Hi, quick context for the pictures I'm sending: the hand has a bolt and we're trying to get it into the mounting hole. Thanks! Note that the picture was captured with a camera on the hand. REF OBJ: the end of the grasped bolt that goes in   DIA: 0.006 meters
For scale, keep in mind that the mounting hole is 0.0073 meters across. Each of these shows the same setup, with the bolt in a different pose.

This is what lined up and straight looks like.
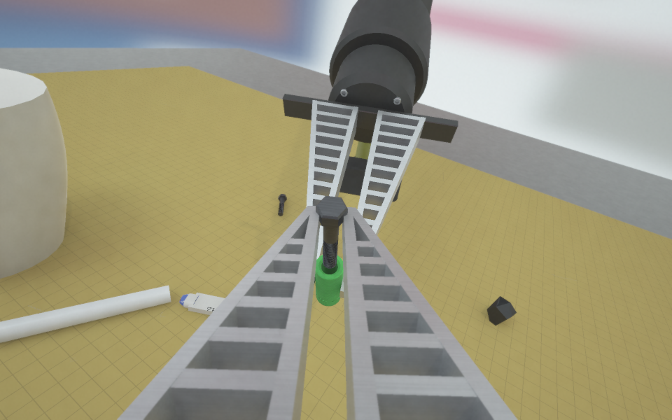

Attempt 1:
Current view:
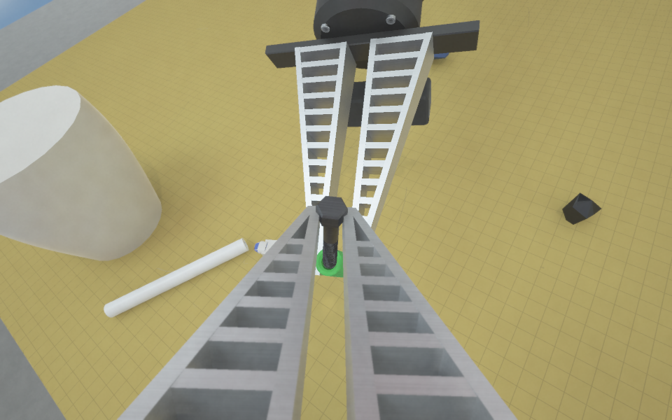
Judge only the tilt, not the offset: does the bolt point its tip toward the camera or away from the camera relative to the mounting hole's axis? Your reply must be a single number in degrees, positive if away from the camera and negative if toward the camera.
15
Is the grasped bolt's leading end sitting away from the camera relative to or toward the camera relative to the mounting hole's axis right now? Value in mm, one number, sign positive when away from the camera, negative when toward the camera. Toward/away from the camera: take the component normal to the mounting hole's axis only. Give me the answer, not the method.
-4.0
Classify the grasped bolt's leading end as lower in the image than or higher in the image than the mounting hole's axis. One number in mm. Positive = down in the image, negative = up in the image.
0.3
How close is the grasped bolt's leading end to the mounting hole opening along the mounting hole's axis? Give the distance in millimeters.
8.4 mm

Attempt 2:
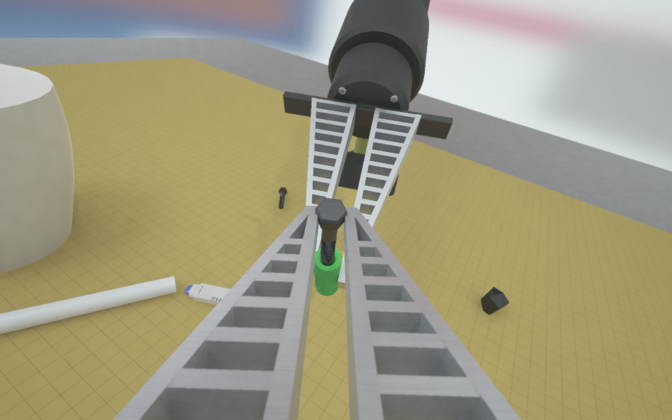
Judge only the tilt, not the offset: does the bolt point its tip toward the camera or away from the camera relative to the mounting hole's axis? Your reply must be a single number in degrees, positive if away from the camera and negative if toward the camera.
4
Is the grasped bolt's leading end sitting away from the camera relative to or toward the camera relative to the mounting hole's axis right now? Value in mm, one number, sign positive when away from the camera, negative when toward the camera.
-4.1
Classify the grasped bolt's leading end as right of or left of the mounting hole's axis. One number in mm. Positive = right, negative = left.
-0.3
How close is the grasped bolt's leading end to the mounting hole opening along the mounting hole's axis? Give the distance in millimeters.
8.6 mm

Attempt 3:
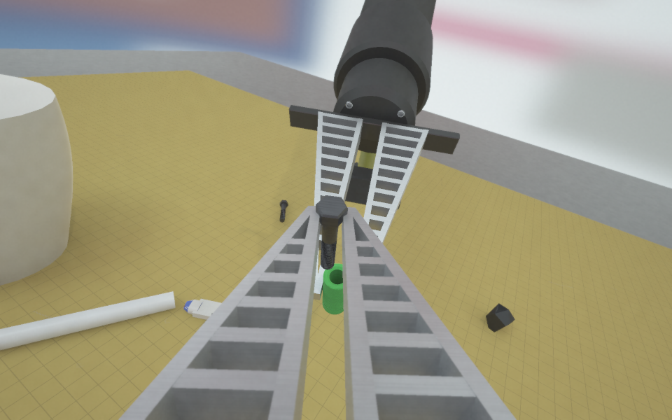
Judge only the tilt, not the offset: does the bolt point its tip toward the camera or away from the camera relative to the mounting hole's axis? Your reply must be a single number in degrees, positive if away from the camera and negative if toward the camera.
-1
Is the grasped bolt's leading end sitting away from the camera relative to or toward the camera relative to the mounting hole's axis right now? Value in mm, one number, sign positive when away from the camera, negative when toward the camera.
0.5
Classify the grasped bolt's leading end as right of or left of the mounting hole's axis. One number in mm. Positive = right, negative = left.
-4.8
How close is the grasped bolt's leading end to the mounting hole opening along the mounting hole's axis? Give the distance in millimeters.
9.3 mm
